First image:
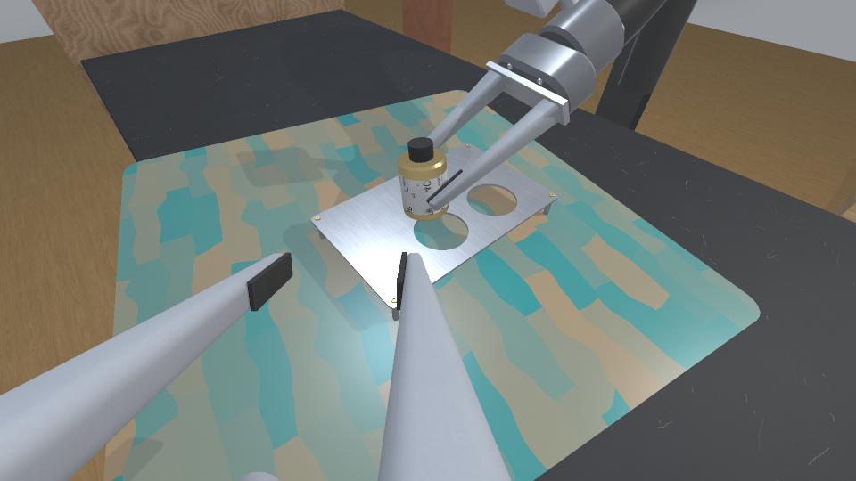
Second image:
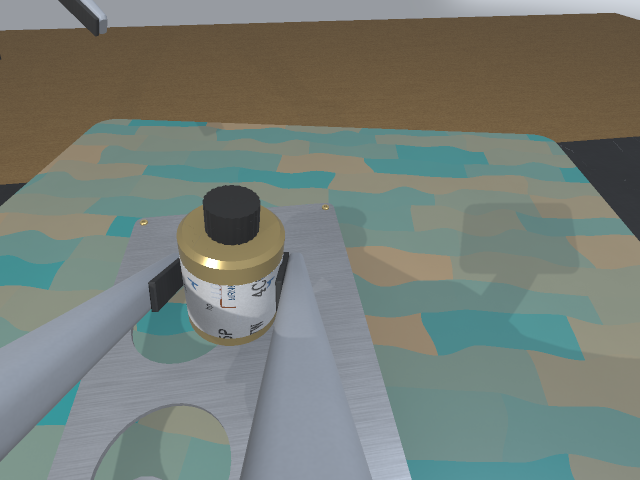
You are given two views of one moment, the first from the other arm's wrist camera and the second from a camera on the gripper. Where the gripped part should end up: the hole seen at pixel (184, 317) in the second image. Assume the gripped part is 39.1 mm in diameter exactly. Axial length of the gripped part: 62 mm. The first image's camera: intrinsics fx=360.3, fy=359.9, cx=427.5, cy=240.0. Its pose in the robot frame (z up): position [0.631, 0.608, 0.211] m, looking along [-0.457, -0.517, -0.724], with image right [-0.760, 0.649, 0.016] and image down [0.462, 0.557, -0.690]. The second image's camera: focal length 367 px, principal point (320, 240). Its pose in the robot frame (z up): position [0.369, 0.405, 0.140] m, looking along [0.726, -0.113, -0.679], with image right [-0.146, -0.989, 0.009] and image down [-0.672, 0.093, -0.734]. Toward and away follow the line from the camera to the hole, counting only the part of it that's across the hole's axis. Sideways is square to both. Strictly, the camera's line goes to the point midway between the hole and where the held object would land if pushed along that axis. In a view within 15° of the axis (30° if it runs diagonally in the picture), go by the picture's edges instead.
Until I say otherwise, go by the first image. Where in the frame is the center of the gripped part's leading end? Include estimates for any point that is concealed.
(426, 209)
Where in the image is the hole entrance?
(441, 229)
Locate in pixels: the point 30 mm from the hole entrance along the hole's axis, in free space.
(442, 202)
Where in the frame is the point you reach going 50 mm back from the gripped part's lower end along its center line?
(421, 157)
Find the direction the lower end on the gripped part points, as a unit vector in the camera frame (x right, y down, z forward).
[0.07, 0.76, 0.64]
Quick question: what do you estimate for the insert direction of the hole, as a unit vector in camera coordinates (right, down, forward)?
[-0.02, 0.69, 0.72]
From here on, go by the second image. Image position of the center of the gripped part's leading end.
(233, 310)
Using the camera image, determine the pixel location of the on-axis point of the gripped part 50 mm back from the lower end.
(232, 227)
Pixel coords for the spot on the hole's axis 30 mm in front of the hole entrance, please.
(166, 274)
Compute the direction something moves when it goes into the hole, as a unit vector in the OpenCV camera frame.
[-0.01, 0.73, 0.68]
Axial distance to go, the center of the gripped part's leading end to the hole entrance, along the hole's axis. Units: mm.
5.6 mm
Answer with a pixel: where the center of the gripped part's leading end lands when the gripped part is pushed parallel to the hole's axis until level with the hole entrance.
(235, 317)
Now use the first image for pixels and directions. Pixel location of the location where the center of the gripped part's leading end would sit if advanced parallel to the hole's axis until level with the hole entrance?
(426, 213)
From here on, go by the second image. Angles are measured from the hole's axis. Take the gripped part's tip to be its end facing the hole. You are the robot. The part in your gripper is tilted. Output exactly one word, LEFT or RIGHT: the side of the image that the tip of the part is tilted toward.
LEFT
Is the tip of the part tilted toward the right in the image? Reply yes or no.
no
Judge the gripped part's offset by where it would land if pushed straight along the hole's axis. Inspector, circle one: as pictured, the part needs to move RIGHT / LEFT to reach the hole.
Left
